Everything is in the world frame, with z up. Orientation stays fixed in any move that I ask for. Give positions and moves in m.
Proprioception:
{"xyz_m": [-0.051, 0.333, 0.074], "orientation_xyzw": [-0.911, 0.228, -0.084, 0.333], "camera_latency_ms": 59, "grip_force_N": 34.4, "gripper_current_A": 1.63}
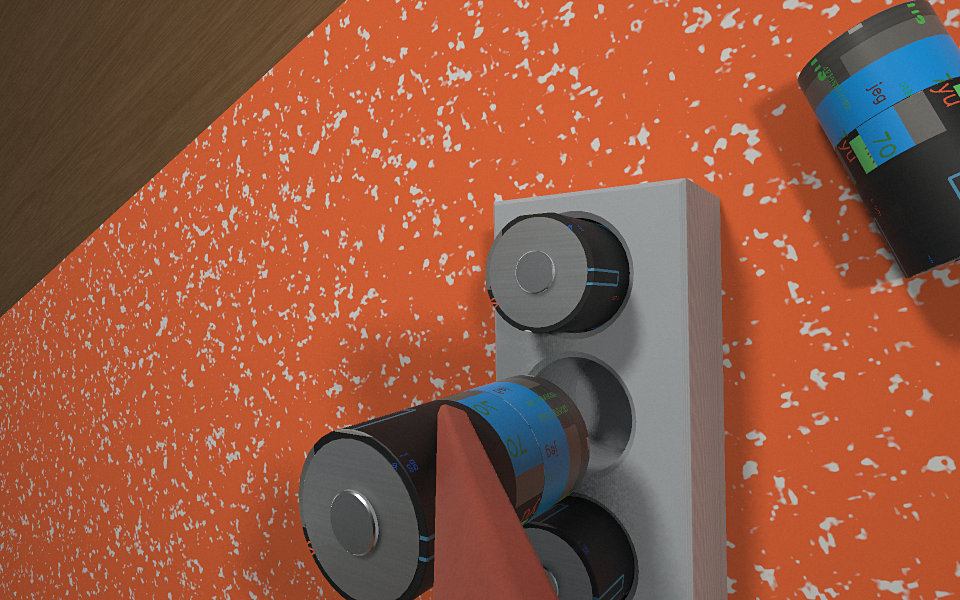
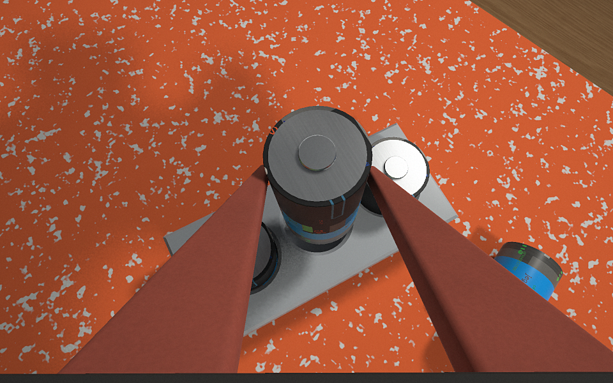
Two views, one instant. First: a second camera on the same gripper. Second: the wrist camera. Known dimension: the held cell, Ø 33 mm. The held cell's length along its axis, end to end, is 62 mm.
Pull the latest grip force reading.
34.4 N
